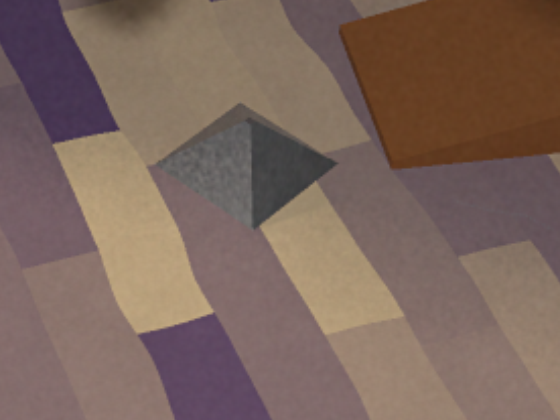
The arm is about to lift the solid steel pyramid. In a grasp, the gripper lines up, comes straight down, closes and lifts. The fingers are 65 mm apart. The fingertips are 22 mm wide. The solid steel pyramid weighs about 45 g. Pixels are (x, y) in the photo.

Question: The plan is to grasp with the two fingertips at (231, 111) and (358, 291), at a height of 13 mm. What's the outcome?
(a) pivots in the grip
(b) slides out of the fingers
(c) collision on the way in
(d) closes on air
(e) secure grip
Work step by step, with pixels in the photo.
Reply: Way in: clear.
The fingers overlap it by 2 mm from their tips.
They meet a corner or a slope.
That's too steep for friction to hold.
Answer: b
